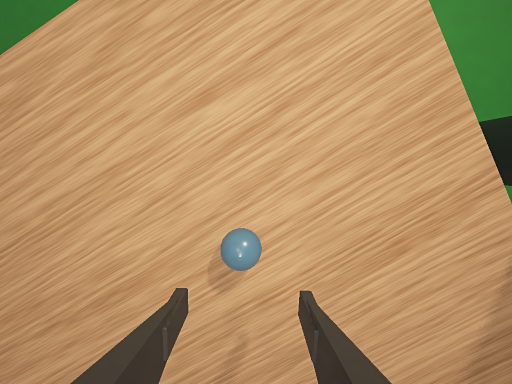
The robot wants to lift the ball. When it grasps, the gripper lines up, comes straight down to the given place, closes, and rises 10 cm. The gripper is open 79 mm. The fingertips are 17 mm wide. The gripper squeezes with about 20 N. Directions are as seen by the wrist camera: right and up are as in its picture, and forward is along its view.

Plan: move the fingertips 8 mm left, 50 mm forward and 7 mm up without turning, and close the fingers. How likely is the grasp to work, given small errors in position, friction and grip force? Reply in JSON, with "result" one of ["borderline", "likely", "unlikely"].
{"result": "borderline"}

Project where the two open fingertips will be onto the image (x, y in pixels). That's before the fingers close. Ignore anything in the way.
(198, 264) and (279, 266)

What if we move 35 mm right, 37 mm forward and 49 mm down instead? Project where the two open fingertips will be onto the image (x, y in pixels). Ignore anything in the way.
(241, 332) and (328, 333)

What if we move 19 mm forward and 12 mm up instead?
(196, 273) and (293, 275)

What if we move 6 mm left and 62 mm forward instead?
(203, 267) and (280, 269)

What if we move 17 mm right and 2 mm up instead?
(212, 298) and (322, 300)

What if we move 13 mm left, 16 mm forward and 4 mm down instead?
(178, 295) and (277, 297)

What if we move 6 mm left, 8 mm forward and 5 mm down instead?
(183, 301) and (288, 303)

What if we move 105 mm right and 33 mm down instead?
(335, 346) and (444, 348)

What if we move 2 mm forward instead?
(189, 299) and (298, 301)
